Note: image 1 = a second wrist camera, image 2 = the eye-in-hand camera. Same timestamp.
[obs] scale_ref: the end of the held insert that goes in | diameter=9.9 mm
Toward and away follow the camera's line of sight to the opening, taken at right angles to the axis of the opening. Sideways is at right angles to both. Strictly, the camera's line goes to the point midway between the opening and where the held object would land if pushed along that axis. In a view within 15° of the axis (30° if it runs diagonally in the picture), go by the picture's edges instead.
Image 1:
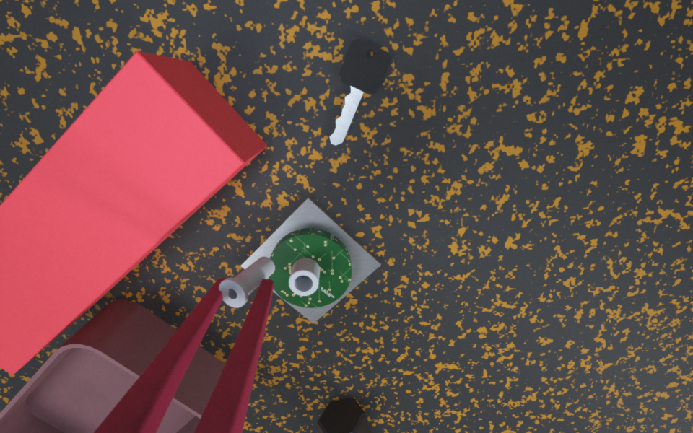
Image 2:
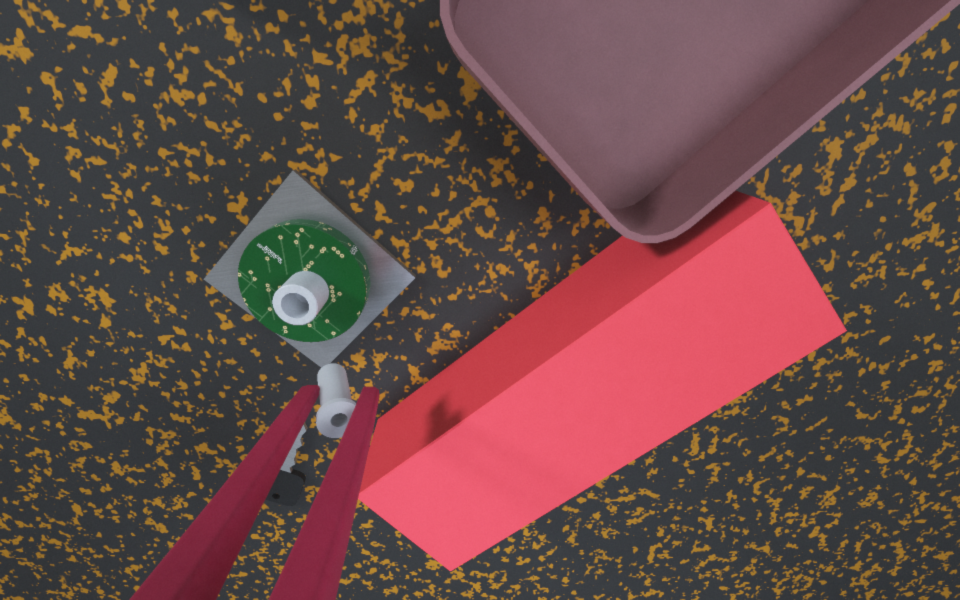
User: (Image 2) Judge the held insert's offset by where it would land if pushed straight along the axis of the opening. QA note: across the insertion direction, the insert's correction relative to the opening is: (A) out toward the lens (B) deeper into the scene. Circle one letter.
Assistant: A
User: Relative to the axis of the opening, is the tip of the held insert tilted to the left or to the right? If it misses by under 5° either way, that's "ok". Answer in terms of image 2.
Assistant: left
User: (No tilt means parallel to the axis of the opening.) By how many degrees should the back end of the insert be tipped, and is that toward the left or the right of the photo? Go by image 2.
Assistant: 16°, toward the left.
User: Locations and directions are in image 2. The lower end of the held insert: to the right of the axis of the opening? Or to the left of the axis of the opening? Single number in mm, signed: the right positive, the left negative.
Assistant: 24.6
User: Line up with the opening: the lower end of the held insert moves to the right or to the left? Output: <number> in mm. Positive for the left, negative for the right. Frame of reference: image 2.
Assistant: 24.6
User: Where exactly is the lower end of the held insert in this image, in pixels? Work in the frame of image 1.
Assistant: (266, 265)
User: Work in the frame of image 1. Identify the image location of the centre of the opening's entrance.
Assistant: (303, 283)
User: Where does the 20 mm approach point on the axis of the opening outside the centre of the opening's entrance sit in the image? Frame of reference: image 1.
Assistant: (299, 304)
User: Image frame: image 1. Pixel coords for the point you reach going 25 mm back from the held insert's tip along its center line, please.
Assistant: (234, 291)
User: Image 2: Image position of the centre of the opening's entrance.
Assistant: (294, 305)
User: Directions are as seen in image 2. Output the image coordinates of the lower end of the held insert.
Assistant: (331, 375)
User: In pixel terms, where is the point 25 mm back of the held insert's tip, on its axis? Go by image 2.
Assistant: (338, 416)
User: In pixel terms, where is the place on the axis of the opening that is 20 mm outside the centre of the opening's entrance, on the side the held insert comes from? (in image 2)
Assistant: (274, 330)
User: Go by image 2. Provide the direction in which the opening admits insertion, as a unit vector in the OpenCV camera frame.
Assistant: [-0.01, -0.39, 0.92]
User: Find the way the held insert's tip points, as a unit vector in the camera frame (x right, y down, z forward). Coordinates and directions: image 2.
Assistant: [-0.35, -0.38, 0.86]
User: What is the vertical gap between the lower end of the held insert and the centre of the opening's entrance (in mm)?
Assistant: 16.4 mm
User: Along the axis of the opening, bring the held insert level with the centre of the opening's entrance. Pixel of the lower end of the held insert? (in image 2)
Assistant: (343, 352)
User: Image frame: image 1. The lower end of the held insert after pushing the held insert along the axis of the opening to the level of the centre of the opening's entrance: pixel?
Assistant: (272, 251)
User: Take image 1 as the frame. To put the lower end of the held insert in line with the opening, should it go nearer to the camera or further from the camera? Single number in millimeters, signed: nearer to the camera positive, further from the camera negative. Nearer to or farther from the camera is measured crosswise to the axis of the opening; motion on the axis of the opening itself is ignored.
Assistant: -14.2
